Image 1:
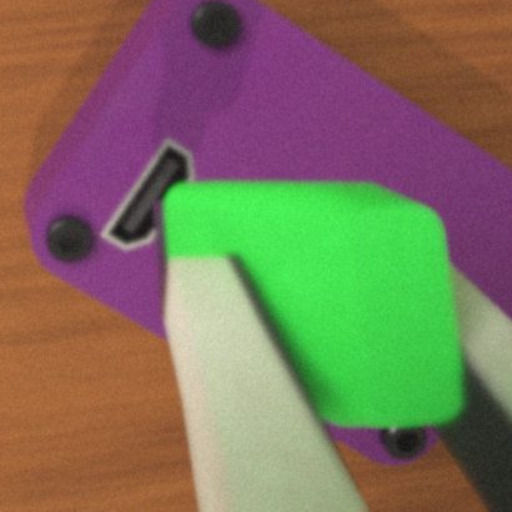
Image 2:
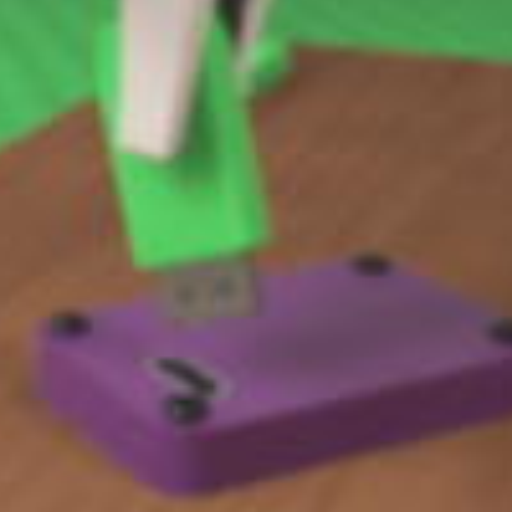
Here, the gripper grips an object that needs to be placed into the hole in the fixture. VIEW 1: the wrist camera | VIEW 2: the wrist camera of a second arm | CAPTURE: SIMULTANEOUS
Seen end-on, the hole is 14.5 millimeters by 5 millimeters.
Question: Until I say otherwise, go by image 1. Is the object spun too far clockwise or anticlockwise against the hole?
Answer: anticlockwise
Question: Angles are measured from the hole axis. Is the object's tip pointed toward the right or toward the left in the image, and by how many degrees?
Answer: Toward the left, 7.5°
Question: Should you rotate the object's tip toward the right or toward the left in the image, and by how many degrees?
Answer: Toward the right, 7.5°
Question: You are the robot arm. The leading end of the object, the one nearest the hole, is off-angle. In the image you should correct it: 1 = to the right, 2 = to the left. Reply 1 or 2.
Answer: 1
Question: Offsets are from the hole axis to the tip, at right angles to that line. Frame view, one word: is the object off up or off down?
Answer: down
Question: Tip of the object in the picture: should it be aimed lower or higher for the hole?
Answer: higher
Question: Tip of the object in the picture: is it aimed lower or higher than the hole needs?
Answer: lower
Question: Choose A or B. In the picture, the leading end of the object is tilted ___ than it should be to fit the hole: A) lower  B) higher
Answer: A
